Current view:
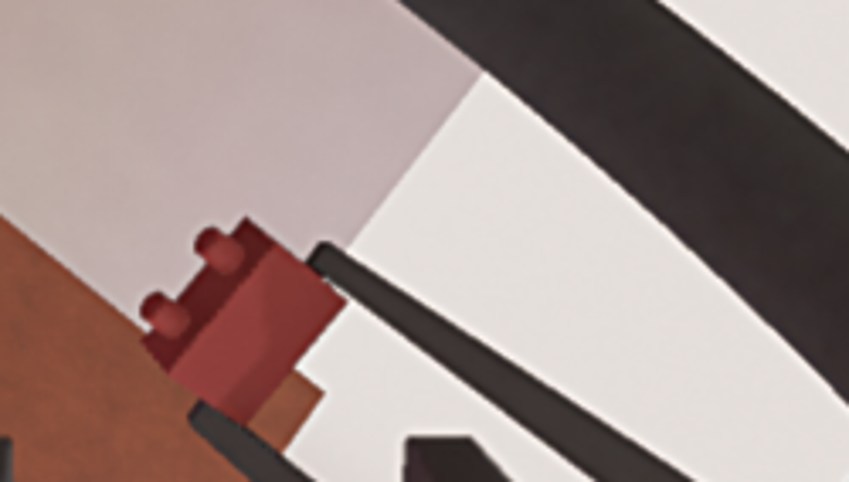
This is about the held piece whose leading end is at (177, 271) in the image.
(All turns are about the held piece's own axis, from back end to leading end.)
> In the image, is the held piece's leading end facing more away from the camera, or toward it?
Toward
